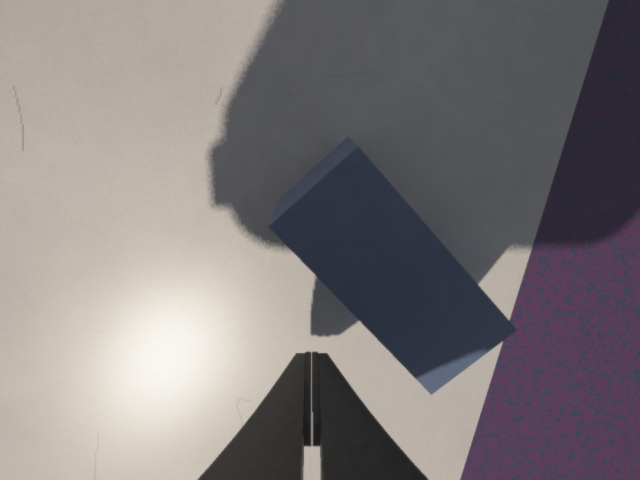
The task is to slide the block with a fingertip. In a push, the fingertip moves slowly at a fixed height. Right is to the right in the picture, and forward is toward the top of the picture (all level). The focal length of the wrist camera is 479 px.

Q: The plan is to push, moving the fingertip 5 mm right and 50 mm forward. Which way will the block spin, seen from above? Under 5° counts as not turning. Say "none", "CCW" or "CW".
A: CW

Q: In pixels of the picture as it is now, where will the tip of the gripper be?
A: (329, 194)

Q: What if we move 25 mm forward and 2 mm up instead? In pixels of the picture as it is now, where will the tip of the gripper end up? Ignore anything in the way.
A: (311, 283)

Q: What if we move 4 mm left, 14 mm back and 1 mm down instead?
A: (299, 400)

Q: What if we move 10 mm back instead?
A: (311, 392)
